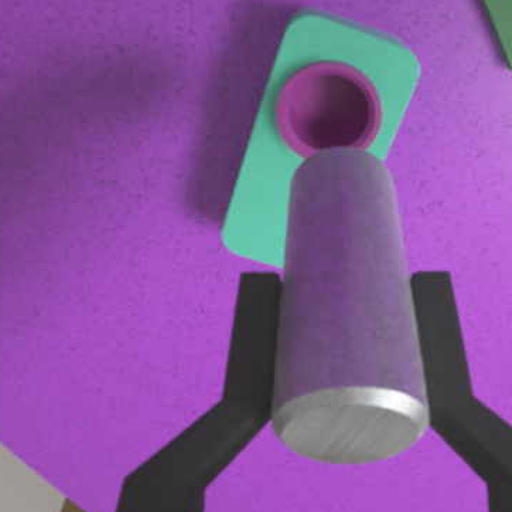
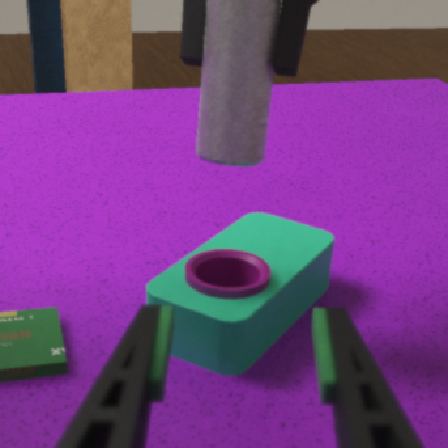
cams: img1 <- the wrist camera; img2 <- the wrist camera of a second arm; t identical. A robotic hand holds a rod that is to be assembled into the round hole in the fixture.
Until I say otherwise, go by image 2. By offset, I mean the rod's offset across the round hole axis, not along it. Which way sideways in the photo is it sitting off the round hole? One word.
left

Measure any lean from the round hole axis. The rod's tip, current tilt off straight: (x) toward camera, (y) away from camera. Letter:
x

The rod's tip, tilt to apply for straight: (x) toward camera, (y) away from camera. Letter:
y

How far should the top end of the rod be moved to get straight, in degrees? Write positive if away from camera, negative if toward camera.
-11°

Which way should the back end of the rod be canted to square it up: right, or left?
It should be canted left.

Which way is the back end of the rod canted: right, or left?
It's canted right.

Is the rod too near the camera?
No

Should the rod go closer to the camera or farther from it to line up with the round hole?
Closer
